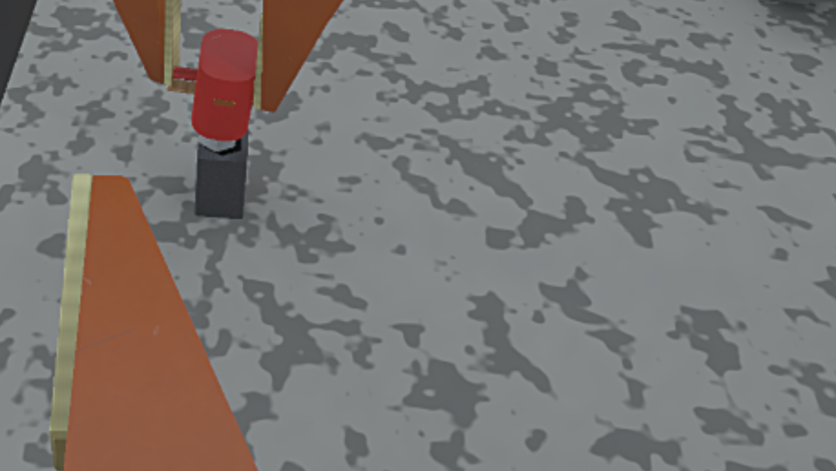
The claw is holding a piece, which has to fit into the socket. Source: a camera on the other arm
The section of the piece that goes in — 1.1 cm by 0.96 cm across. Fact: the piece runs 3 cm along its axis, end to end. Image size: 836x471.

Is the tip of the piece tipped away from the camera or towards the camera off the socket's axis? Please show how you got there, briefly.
Tip at (216, 137)
20 mm back along its center line: (225, 82)
If it were straight, that would be at (220, 76)
The difference has a component of 5.0 px towards the camera
At about 2.32 px/mm, that's 5.0 / 2.32 = 2.2 mm
Its top leans asin(2.2 / 20) = 6° that way, so its tip points away from the camera
Answer: Away

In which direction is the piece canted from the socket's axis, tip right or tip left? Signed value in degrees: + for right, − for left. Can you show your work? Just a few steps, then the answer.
Tip at (216, 137)
20 mm back along its center line: (225, 82)
If it were straight, that would be at (220, 76)
The difference has a component of 5.5 px right
At about 3.92 px/mm, that's 5.5 / 3.92 = 1.4 mm
Its top leans asin(1.4 / 20) = 4° that way, so its tip points left
Answer: -4

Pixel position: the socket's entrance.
(223, 142)

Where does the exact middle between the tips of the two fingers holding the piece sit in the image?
(215, 90)

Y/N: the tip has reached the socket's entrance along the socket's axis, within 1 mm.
Yes

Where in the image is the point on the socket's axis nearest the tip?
(223, 140)

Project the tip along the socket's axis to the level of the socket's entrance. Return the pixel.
(216, 139)
